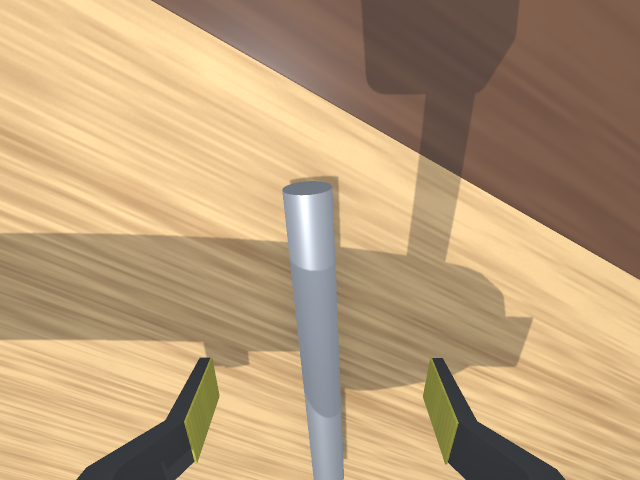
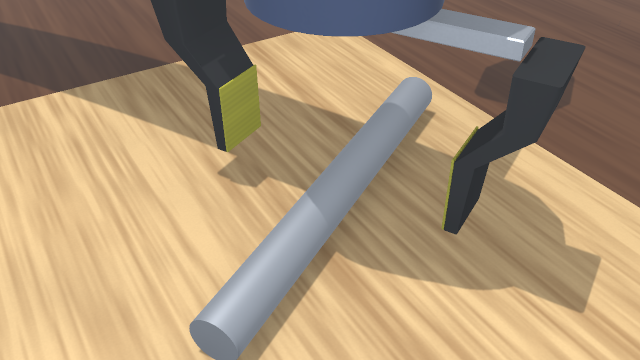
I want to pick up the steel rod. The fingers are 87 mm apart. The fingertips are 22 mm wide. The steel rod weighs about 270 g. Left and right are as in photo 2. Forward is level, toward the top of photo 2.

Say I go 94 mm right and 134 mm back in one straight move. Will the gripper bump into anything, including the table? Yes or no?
Yes
